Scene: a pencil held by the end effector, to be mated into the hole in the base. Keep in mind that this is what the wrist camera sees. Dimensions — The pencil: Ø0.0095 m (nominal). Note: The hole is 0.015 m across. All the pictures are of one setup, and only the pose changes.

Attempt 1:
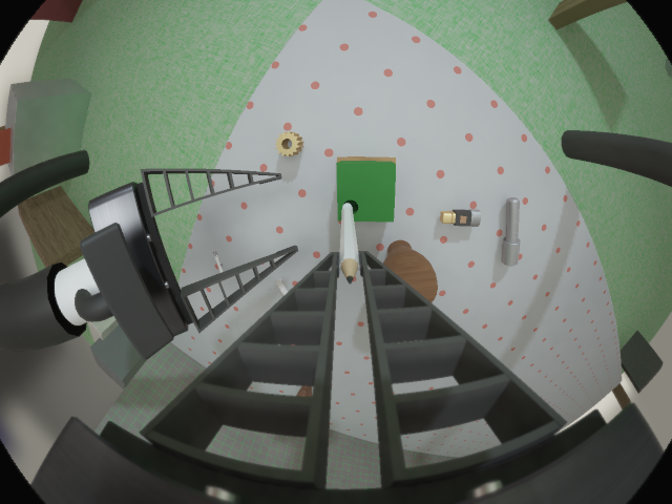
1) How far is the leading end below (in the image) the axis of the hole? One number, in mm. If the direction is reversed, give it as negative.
-0.7
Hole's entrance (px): (350, 207)
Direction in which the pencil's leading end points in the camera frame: [0.04, -0.38, 0.92]

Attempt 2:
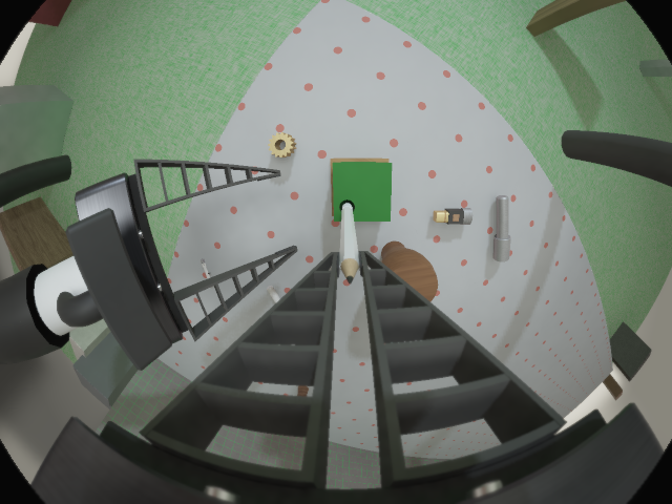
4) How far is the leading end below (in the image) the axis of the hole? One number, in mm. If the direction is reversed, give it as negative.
0.0
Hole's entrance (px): (347, 207)
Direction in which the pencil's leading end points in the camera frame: [0.04, -0.38, 0.92]

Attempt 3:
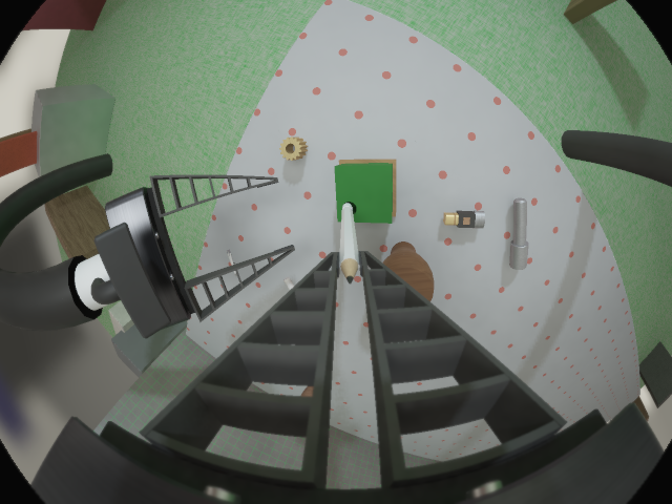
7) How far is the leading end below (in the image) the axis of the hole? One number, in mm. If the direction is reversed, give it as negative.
-3.8
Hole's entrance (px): (349, 208)
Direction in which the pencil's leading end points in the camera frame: [0.04, -0.38, 0.92]

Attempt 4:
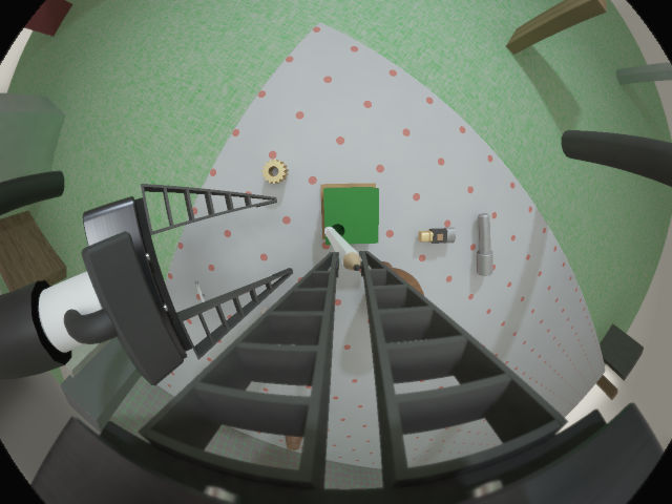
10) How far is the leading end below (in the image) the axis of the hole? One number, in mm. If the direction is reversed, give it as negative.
-2.5
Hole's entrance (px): (337, 231)
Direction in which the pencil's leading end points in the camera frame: [-0.11, -0.19, 0.98]

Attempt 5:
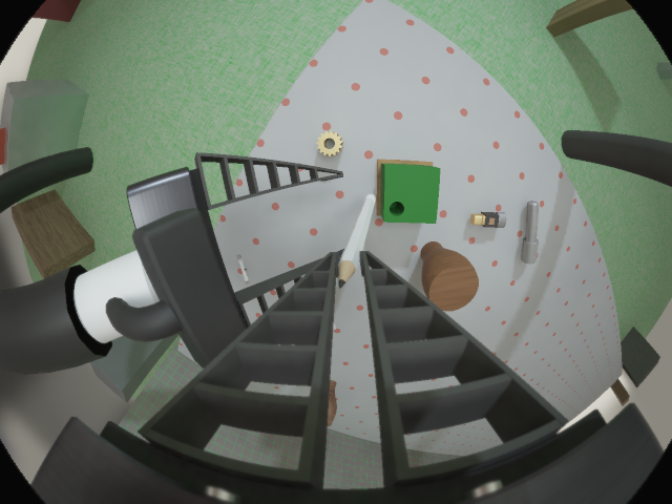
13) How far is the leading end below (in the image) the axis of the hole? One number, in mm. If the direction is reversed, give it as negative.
-10.9
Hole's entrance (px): (396, 208)
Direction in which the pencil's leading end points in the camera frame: [0.22, -0.45, 0.87]

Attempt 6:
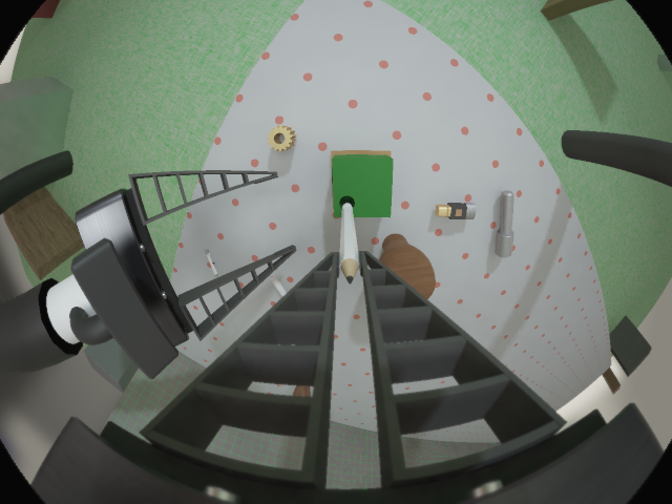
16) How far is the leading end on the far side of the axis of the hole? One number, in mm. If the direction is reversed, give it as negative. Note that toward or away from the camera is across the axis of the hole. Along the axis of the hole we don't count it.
4.0
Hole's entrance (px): (347, 203)
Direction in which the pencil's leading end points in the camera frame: [0.04, -0.38, 0.92]

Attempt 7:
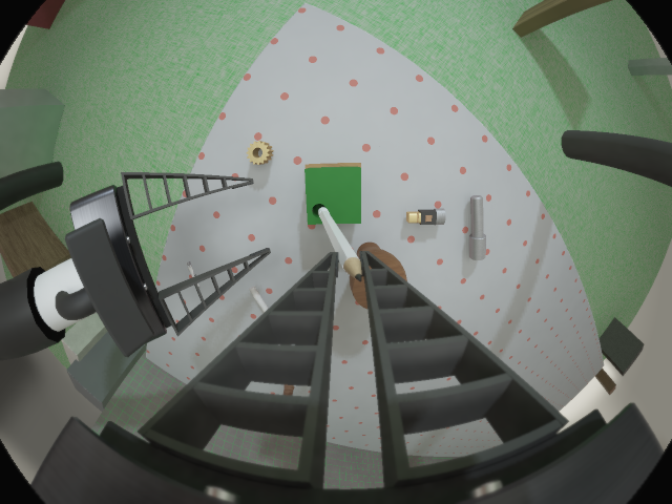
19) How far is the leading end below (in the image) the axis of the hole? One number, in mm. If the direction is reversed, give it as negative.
-2.2
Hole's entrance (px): (319, 210)
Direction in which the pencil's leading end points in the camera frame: [-0.15, -0.35, 0.93]
